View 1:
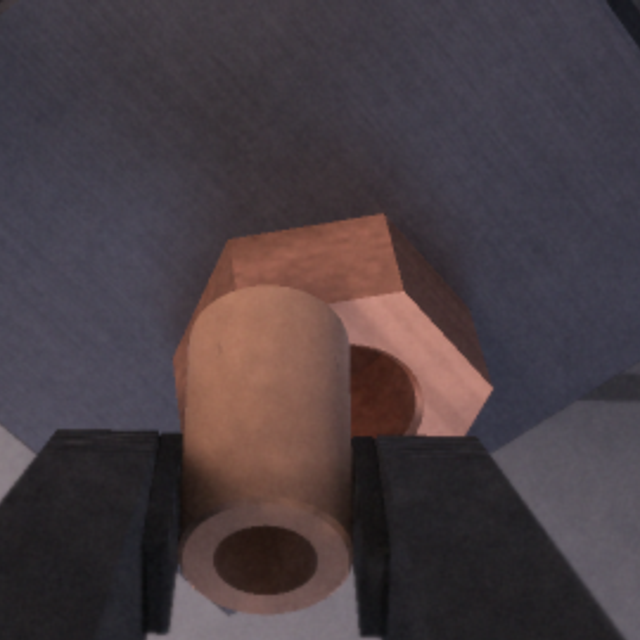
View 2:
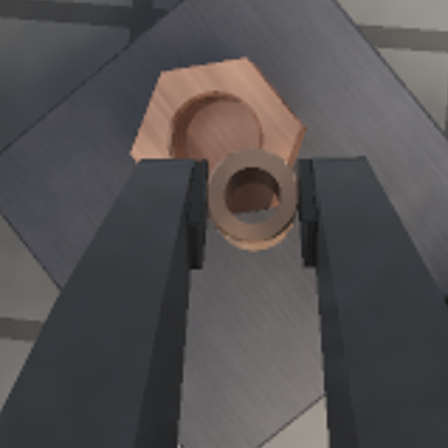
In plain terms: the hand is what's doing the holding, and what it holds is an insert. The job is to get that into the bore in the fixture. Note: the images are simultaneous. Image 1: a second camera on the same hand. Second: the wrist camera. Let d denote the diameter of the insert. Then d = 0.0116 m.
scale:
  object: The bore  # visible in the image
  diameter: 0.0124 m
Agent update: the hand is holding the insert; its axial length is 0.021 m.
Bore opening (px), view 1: x=337, y=414
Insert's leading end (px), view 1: x=269, y=346
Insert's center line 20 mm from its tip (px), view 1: x=265, y=553
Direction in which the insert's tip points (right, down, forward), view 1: [0.00, -0.75, 0.66]
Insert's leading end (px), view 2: x=253, y=207
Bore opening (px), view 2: x=215, y=139
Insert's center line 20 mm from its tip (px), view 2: x=252, y=195
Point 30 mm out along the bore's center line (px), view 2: x=177, y=131
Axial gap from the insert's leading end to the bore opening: 3 mm
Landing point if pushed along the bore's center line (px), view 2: x=256, y=207
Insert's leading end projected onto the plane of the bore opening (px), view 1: x=264, y=318
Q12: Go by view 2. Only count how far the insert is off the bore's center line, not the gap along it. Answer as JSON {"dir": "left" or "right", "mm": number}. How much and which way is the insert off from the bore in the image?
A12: {"dir": "right", "mm": 6}
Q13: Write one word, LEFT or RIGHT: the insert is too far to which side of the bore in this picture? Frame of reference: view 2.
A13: RIGHT
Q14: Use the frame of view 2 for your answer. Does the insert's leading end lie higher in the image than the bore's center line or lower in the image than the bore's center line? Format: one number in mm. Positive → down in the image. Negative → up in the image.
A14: 9
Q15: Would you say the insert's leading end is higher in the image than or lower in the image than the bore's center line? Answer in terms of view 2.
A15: Lower
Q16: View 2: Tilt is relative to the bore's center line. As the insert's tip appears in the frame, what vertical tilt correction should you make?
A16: Tip tilted up
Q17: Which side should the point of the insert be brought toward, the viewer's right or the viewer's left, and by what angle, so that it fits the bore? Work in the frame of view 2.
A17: The viewer's right, 6.4°
